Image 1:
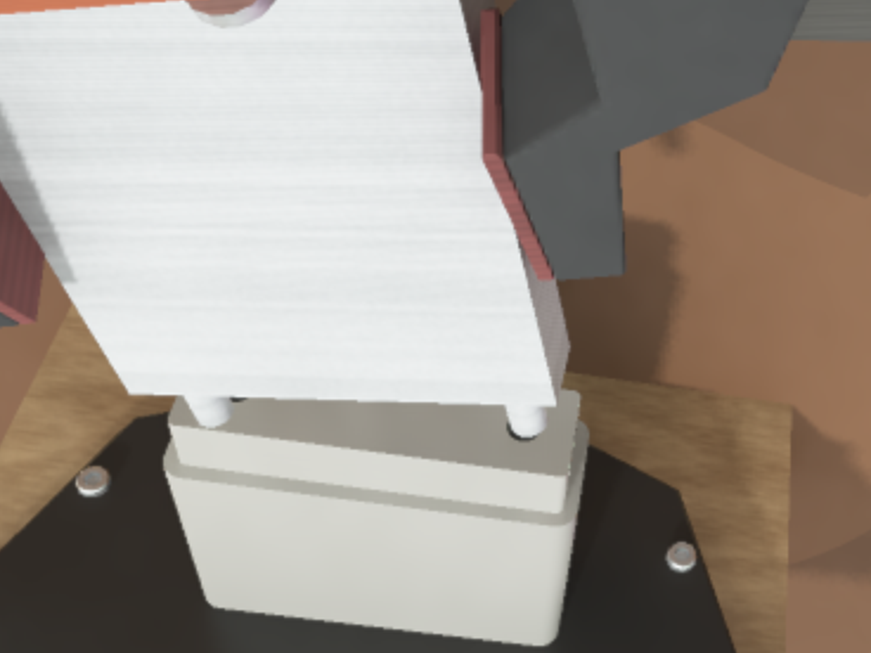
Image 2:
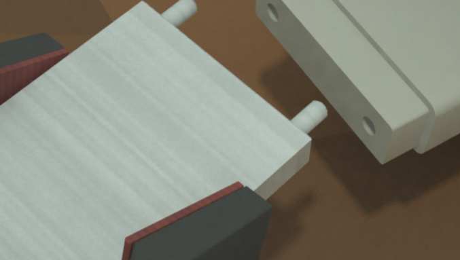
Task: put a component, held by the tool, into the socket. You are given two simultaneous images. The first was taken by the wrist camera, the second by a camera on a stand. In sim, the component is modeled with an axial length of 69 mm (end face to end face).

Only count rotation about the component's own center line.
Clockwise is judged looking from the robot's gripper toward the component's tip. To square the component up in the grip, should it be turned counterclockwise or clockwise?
Counterclockwise
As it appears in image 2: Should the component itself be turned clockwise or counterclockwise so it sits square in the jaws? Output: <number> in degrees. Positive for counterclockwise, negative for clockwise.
8.2
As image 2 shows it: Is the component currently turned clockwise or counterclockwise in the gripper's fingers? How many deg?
8.2° clockwise
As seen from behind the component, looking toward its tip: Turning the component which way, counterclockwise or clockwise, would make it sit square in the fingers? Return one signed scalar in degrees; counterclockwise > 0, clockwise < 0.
8.2
